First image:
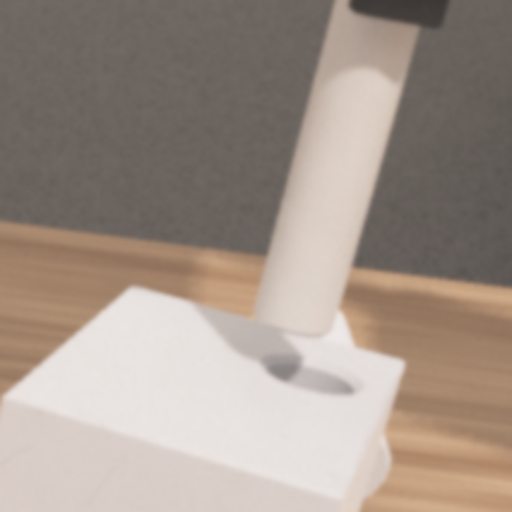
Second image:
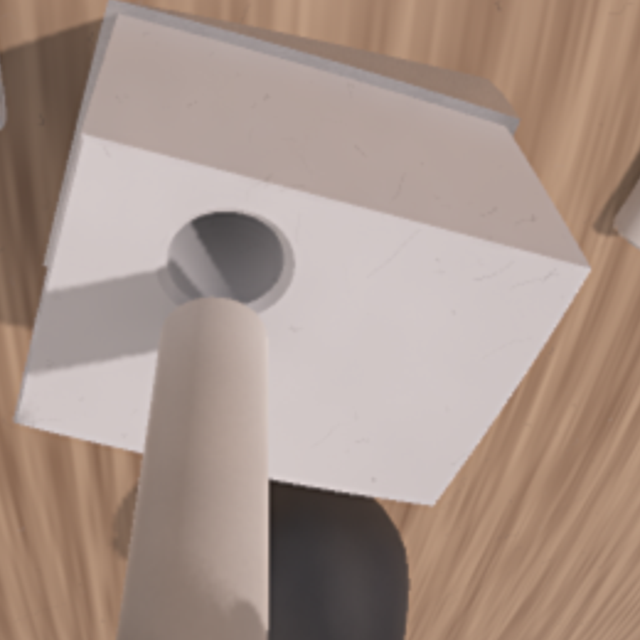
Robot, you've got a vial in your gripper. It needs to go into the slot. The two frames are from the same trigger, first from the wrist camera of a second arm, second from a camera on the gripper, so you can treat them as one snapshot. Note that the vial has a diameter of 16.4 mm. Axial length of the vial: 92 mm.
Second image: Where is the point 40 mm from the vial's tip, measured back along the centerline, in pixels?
(199,548)
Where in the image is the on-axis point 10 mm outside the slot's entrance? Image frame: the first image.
(325,328)
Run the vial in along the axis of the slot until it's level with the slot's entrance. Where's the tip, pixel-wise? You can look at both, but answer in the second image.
(214,299)
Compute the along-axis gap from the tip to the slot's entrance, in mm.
8.9 mm
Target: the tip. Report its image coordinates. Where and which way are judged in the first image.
(291,325)
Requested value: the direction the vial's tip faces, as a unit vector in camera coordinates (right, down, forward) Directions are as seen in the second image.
[0.08, -0.49, 0.87]
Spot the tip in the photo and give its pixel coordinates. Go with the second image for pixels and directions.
(214,335)
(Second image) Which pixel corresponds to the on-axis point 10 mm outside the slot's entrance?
(225,306)
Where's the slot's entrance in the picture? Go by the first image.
(312,374)
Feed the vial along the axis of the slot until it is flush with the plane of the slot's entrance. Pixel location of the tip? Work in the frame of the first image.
(280,365)
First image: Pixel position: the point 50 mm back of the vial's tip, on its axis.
(359,79)
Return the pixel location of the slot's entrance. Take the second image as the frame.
(225,267)
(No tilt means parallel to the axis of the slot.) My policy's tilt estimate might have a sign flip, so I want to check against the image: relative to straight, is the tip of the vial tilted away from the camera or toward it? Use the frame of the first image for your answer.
The tip is tilted toward the camera.
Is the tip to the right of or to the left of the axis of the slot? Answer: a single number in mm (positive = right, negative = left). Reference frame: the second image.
-1.7
